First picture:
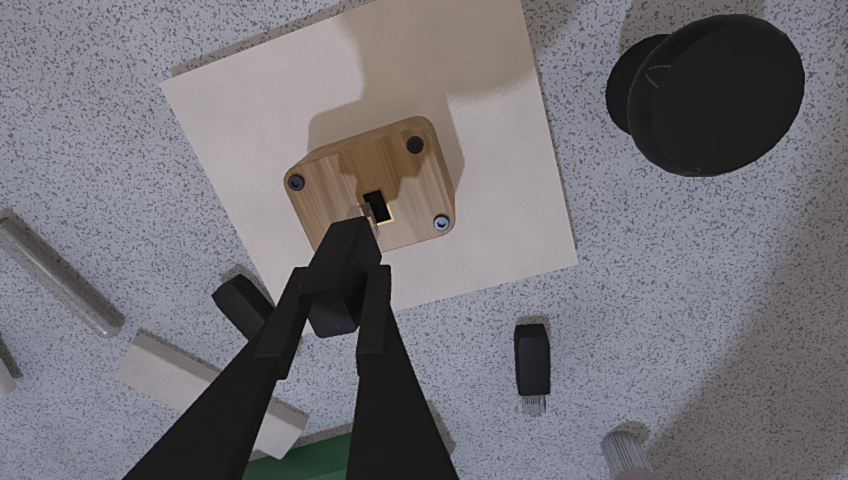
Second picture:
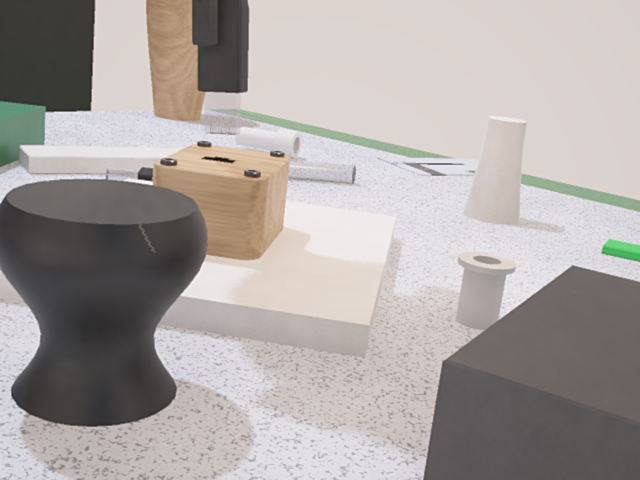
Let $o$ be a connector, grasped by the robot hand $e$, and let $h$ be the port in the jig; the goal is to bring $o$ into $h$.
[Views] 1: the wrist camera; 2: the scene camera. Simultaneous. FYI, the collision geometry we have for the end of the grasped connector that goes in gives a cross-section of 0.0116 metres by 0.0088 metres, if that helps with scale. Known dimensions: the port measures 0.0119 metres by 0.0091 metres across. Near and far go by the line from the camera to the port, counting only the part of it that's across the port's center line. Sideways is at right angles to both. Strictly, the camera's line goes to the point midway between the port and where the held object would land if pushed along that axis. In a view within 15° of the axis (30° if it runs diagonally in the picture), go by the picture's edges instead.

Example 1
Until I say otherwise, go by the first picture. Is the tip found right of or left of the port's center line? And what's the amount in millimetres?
left, 2.0 mm
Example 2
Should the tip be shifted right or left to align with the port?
right
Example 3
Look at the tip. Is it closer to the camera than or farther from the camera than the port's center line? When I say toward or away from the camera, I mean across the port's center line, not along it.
farther
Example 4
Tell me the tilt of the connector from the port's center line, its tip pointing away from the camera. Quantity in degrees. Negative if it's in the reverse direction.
-5
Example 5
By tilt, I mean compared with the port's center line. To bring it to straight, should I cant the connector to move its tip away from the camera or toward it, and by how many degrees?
Tip away from the camera, 5°
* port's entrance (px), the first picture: (377, 207)
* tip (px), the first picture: (365, 219)
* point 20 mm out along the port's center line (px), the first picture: (367, 228)
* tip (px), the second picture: (222, 133)
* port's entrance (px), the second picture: (218, 159)
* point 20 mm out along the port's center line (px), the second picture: (223, 104)
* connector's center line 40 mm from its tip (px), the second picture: (223, 20)
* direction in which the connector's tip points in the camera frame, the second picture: [-0.04, 0.98, 0.21]
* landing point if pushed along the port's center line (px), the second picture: (220, 158)
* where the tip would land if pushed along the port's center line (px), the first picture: (369, 209)
